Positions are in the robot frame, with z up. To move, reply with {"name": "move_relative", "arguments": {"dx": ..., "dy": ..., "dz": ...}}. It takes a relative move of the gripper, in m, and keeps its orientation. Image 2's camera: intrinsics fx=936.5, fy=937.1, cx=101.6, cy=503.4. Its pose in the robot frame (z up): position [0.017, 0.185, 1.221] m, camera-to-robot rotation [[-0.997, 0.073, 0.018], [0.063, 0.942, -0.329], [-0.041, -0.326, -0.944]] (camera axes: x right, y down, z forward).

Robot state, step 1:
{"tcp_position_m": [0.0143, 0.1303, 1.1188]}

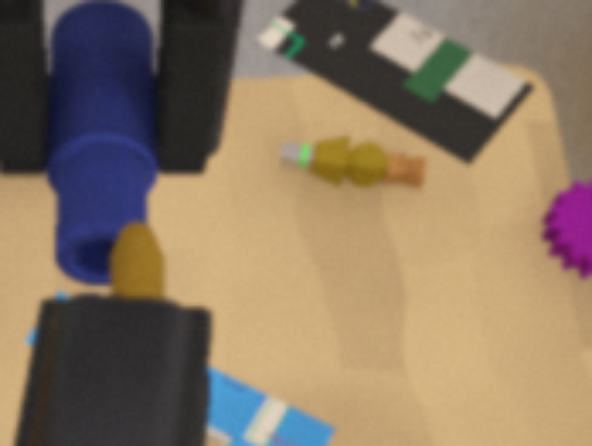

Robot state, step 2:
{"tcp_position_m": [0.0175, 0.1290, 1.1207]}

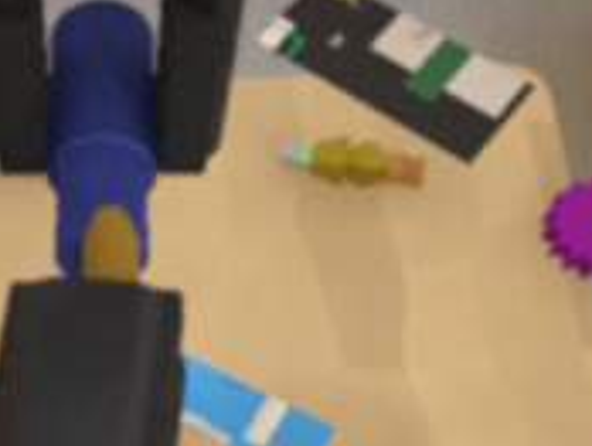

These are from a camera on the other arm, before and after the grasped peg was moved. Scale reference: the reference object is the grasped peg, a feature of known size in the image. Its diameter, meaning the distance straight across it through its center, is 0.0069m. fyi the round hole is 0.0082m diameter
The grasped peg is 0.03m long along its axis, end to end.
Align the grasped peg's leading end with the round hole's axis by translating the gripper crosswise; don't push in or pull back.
{"name": "move_relative", "arguments": {"dx": 0.0016, "dy": 0.0003, "dz": -0.0118}}
